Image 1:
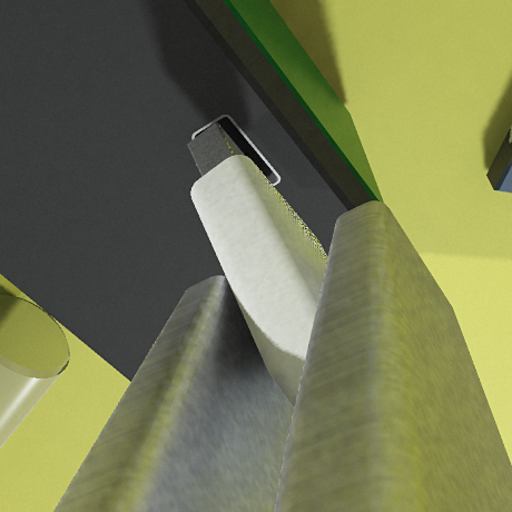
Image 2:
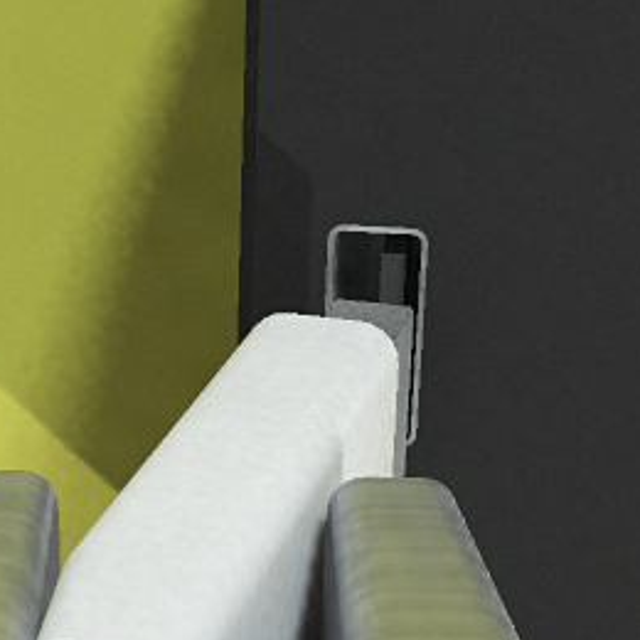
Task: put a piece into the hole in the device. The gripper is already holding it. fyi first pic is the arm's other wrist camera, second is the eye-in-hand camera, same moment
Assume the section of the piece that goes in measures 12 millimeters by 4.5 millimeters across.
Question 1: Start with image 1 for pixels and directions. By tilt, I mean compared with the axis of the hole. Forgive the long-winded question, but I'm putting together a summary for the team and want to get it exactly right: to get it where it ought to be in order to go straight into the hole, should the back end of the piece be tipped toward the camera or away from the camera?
Away

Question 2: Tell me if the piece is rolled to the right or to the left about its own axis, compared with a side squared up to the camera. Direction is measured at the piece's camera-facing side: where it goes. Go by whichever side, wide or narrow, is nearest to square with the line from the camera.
left

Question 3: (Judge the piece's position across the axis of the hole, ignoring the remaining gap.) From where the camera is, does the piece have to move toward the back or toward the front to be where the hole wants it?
back

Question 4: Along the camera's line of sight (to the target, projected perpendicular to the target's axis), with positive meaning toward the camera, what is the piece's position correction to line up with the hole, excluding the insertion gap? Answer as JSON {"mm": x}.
{"mm": -2.3}

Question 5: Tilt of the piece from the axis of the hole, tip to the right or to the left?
left

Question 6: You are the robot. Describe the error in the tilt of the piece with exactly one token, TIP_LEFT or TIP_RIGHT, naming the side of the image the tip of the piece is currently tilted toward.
TIP_LEFT

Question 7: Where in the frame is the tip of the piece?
(229, 164)

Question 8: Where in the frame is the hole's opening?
(237, 158)

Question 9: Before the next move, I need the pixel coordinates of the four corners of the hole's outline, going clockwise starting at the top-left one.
(192, 136), (226, 115), (279, 179), (247, 199)

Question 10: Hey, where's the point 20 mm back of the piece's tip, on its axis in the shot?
(277, 258)

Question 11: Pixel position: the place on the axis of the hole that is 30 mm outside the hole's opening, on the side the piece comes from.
(277, 326)

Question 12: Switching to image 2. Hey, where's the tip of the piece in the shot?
(369, 403)

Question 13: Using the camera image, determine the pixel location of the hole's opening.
(372, 338)

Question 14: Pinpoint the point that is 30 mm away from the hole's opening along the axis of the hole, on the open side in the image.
(331, 551)

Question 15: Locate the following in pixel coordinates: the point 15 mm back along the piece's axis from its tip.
(305, 505)

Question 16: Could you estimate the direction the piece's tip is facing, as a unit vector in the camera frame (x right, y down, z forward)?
[0.28, -0.42, 0.86]

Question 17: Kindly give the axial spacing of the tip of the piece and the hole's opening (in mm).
3.8

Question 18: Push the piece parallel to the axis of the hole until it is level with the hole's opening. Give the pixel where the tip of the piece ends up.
(373, 380)

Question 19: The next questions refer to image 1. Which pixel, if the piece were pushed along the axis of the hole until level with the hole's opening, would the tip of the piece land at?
(224, 146)

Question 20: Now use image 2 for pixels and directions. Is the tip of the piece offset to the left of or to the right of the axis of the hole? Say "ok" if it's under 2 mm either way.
ok

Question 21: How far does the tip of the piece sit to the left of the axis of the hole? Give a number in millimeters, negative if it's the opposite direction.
-0.5
